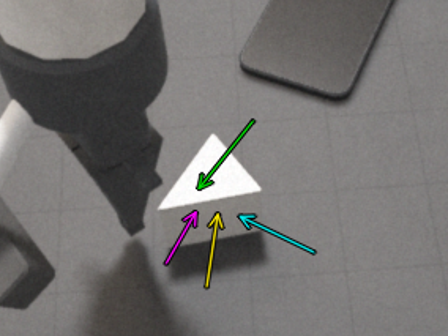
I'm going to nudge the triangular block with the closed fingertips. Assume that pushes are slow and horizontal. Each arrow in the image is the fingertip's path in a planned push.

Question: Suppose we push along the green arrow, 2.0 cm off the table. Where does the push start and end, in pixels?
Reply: From [253, 121] to [199, 188]

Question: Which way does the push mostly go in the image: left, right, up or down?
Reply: down

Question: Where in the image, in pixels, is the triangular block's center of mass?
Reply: [213, 198]

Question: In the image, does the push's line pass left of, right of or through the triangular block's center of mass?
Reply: Left of it

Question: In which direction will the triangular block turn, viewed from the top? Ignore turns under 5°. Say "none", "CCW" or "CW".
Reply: CCW
